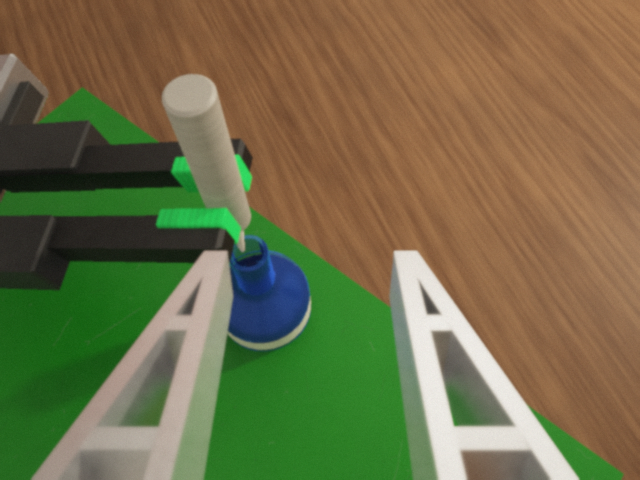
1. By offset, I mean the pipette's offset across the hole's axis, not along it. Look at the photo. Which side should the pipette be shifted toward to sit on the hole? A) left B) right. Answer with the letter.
B
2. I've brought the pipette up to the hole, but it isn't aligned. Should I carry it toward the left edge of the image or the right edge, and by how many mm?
The right edge, 1.8 mm
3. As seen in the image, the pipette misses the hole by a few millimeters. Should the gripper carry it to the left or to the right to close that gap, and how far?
To the right, 1.8 mm
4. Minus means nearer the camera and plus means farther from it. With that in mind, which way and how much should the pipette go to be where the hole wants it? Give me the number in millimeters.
-1.0 mm
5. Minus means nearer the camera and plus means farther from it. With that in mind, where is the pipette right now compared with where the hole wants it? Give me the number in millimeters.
+1.0 mm
